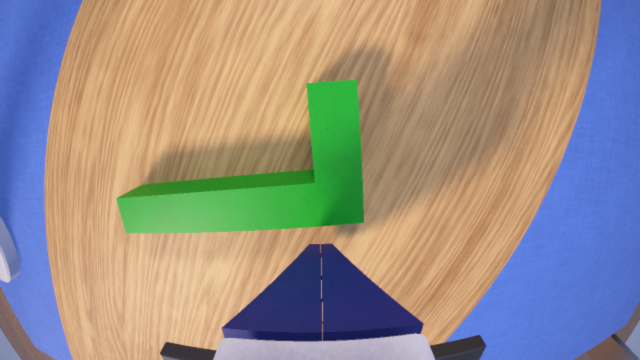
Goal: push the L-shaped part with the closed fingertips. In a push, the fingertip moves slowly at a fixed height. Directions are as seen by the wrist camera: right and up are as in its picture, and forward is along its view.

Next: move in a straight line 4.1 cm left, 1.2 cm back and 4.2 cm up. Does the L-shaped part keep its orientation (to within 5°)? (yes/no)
yes
